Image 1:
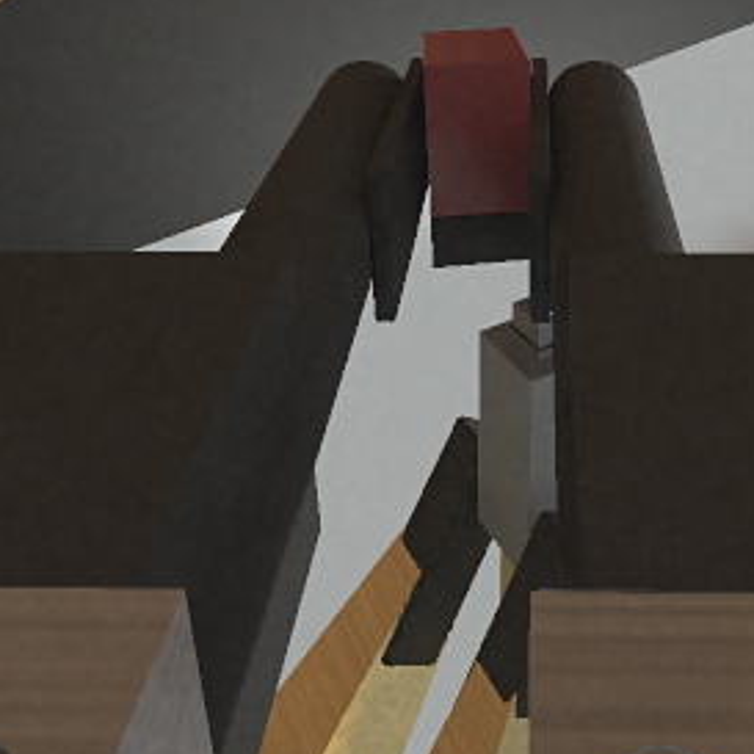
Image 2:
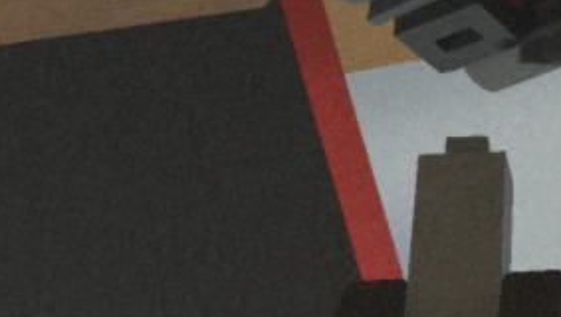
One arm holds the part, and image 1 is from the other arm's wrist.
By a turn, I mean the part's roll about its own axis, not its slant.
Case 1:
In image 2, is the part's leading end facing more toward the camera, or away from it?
Away
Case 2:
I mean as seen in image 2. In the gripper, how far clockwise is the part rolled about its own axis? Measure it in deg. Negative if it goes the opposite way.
0.0
